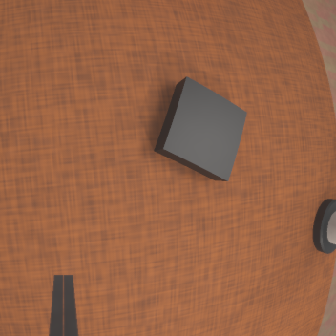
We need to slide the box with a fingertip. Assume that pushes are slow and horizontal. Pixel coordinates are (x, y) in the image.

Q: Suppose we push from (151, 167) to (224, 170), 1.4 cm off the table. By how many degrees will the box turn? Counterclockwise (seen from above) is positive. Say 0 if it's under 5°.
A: 16
